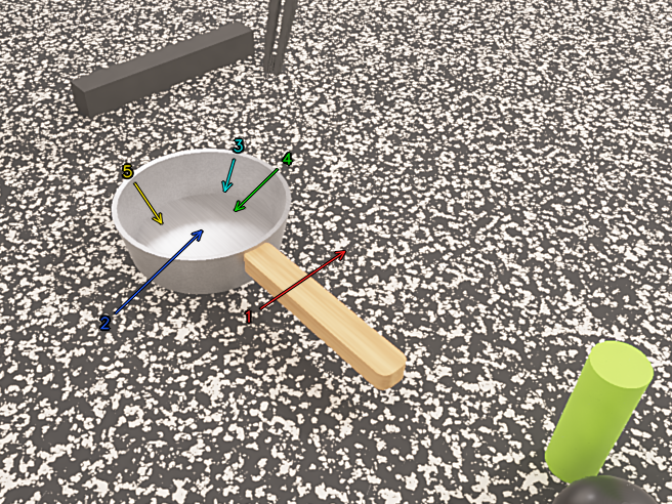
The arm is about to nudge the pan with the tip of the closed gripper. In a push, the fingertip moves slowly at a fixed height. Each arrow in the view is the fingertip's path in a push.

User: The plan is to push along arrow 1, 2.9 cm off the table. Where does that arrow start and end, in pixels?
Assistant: From [260, 308] to [344, 251]

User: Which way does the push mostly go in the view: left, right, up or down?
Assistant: right

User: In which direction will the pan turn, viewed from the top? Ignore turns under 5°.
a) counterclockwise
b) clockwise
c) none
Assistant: a
